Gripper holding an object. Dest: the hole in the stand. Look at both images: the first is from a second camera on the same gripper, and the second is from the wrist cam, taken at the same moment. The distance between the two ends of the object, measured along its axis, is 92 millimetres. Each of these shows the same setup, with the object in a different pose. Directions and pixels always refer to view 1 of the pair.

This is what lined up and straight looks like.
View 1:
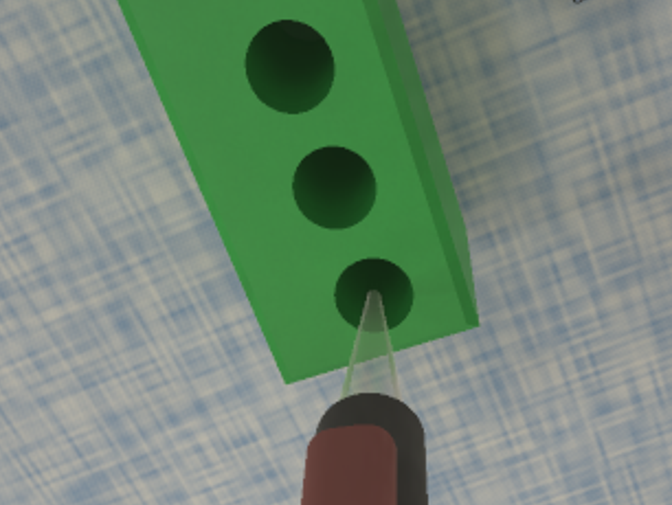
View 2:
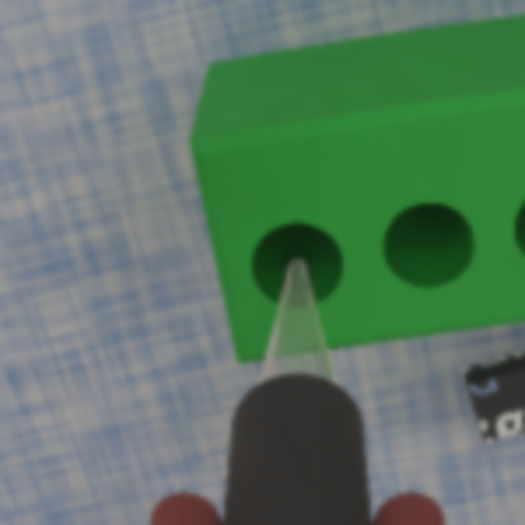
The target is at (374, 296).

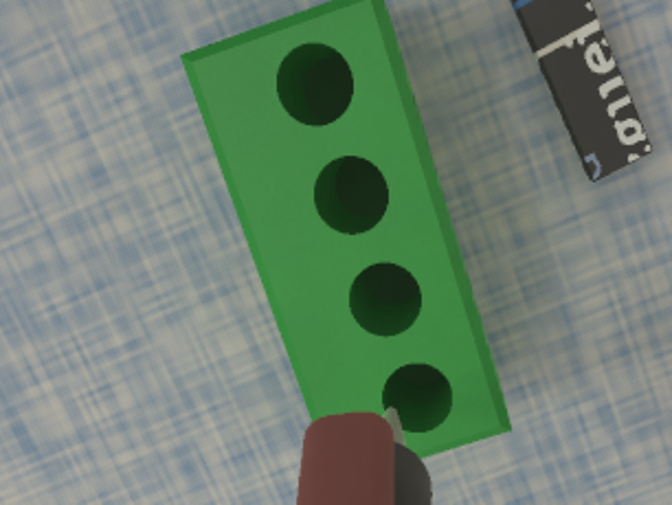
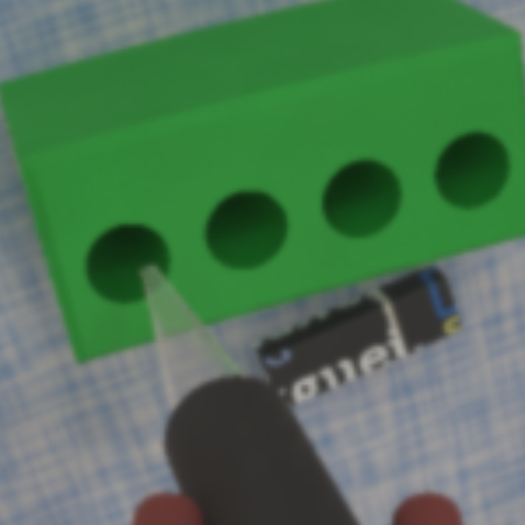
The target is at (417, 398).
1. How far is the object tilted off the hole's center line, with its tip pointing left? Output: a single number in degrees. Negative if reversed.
0
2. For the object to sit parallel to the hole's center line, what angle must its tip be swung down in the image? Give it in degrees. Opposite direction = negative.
0
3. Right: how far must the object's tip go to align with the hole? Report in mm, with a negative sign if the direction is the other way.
5
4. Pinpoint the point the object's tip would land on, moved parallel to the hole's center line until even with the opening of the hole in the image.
(394, 396)

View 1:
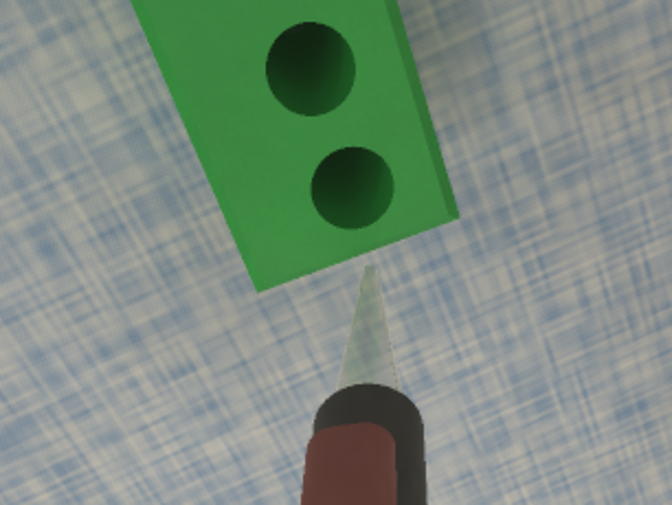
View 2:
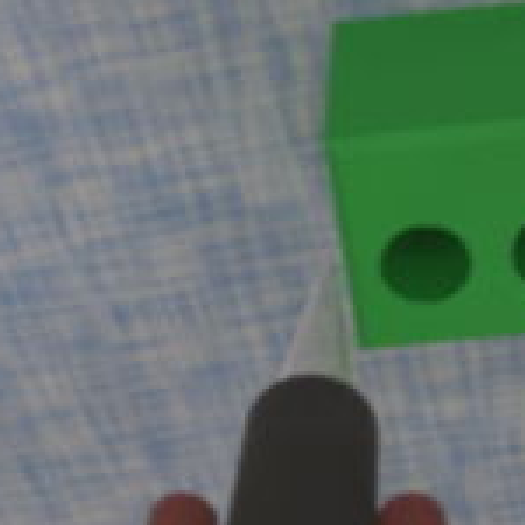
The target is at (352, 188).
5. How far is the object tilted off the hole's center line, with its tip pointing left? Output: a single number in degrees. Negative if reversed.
-9
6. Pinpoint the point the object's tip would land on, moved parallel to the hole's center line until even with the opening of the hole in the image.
(369, 268)

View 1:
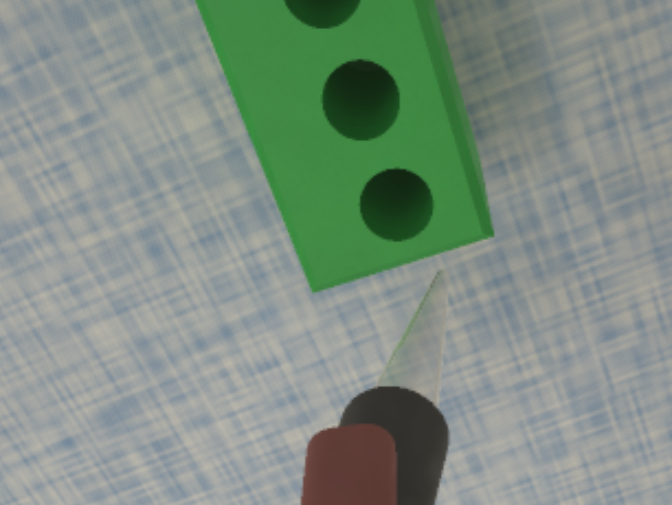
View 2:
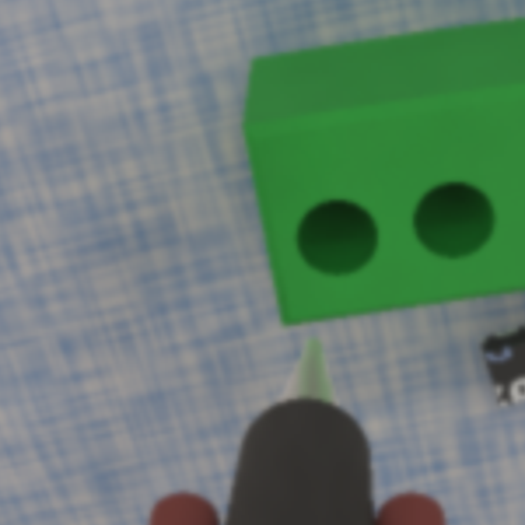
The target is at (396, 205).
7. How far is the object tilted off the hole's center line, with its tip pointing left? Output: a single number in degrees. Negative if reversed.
-10
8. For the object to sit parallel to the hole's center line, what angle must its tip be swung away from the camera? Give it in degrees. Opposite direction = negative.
3
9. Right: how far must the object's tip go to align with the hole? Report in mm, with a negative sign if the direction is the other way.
-8
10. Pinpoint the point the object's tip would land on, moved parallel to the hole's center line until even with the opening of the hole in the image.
(438, 221)

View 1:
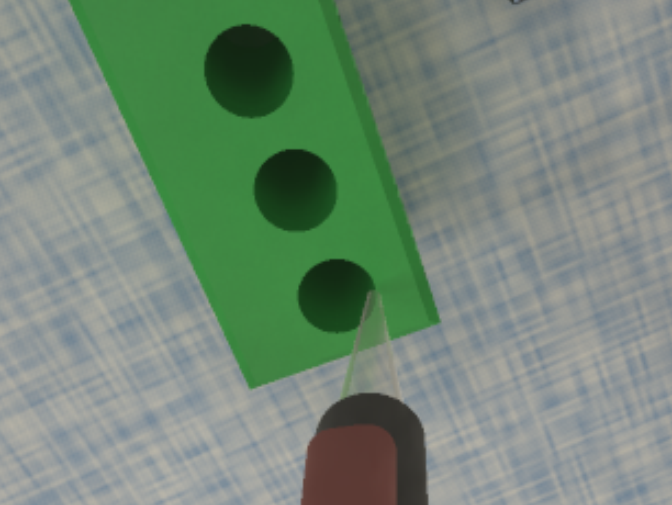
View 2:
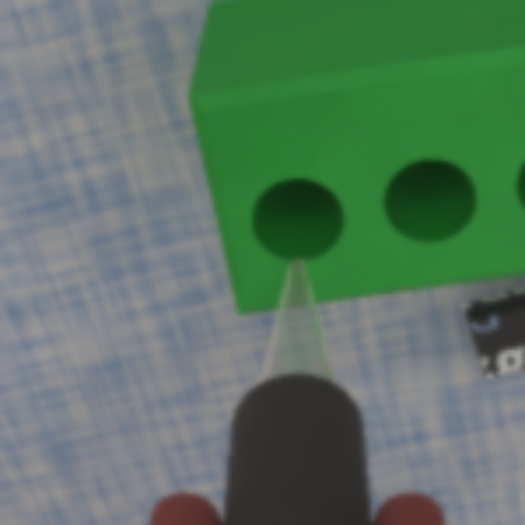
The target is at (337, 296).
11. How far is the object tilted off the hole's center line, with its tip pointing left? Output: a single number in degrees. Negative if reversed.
-6
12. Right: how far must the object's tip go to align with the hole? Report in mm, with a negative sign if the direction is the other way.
-6
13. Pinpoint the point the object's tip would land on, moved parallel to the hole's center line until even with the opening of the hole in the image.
(372, 290)
